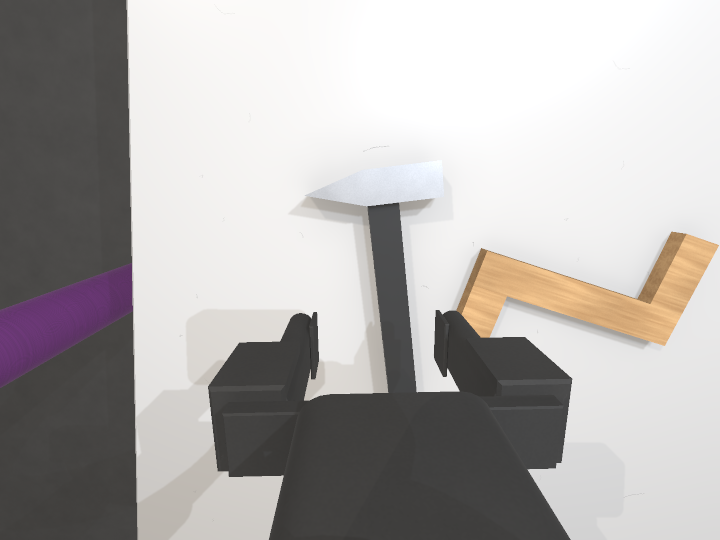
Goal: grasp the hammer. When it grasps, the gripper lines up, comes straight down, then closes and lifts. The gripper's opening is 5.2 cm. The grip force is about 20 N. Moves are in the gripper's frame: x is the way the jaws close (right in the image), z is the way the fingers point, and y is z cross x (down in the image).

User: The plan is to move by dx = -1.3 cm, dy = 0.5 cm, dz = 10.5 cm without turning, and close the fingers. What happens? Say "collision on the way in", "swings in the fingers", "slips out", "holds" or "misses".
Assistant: collision on the way in

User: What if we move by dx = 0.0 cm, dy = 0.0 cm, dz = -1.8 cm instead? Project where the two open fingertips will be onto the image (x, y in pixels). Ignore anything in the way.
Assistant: (314, 354) and (444, 351)

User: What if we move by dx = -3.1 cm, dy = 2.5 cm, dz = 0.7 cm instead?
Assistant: (256, 380) and (365, 378)

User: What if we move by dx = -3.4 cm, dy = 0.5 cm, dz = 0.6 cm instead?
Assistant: (245, 342) and (358, 340)

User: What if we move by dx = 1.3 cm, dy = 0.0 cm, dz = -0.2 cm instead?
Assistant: (346, 337) and (463, 335)
